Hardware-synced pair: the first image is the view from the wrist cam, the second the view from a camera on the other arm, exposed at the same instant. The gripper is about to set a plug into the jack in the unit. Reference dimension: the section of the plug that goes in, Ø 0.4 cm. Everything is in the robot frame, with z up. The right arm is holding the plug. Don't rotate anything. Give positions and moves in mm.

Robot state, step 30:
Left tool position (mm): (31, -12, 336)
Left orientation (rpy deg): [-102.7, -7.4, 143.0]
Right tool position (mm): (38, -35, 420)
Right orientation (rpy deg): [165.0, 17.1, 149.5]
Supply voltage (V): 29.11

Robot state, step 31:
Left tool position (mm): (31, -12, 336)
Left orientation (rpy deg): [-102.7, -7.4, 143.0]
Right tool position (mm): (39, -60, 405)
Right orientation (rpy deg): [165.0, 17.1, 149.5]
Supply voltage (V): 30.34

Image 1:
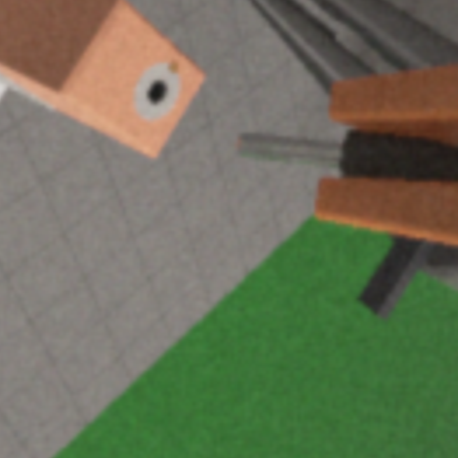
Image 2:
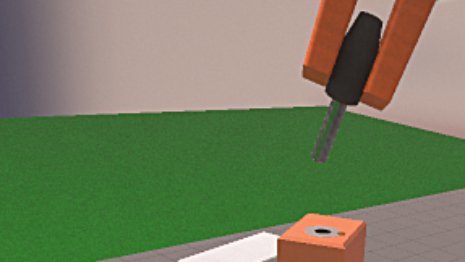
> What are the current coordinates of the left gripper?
(31, -12, 336)

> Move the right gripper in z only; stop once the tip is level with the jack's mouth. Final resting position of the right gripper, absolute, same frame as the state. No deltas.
(39, -60, 386)
